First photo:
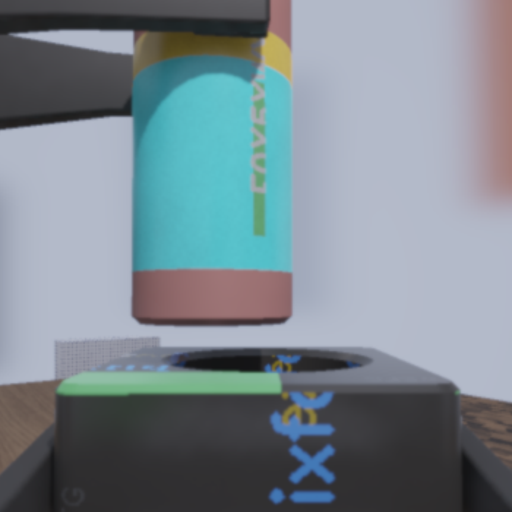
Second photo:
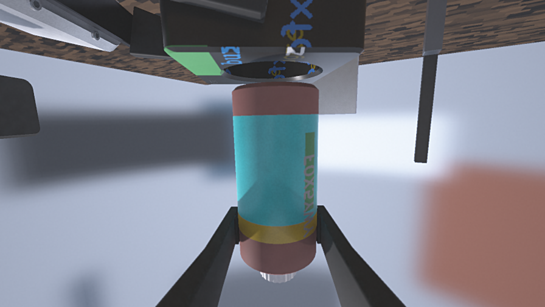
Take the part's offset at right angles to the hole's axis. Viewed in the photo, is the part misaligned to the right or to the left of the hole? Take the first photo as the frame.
Left
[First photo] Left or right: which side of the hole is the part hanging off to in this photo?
left
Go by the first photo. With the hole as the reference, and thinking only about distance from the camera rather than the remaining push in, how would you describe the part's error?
Further from the camera than the target
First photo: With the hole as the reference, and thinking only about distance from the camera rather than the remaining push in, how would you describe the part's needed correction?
Closer to the camera
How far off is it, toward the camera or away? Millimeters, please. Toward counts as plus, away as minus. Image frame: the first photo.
-0.9 mm
